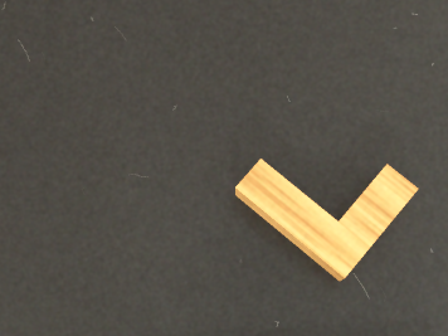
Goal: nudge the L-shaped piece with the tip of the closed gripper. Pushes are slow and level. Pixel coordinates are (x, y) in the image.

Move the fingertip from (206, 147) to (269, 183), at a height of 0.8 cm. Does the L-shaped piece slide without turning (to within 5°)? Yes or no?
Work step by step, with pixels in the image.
In the image, it goes mostly right.
The center of mass is at (327, 216).
The push's line passes through the center of mass.
Pushing right, through the center of mass, slides it with almost no turn.
Answer: Yes
